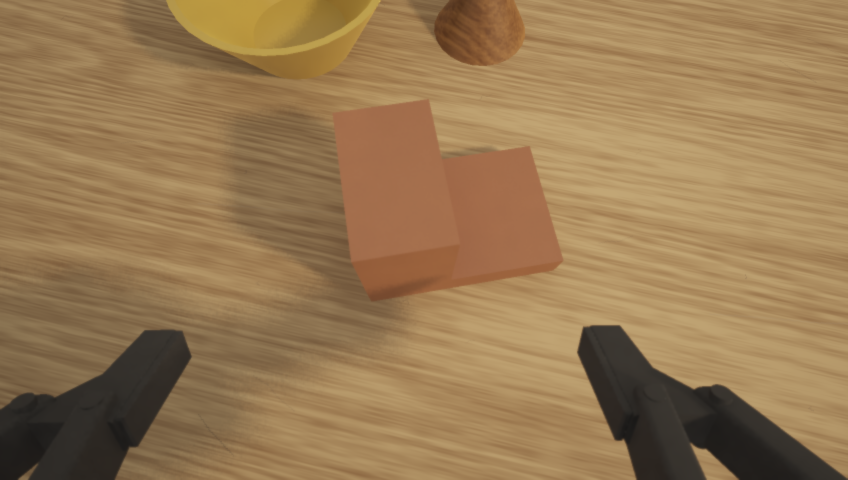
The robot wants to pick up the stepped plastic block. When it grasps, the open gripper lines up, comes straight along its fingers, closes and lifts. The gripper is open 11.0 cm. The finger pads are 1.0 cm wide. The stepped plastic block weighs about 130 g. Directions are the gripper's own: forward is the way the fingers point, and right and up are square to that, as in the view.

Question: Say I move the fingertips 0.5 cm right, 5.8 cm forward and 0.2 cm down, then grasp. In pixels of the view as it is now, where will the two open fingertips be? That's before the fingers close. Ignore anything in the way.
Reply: (267, 243) and (545, 240)

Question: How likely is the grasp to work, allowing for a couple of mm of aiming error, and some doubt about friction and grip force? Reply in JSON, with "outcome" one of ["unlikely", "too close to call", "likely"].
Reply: {"outcome": "likely"}

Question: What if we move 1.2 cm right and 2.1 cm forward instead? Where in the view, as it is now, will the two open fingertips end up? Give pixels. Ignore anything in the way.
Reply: (253, 297) and (594, 293)

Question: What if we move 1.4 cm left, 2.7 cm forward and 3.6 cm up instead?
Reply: (147, 184) and (522, 182)

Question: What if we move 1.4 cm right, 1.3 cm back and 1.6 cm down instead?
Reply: (234, 419) and (633, 414)

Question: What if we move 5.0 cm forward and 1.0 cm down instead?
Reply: (252, 273) and (534, 270)

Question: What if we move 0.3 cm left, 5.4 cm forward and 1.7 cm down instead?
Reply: (250, 280) and (521, 278)

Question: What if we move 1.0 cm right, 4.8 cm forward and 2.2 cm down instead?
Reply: (281, 298) and (556, 296)
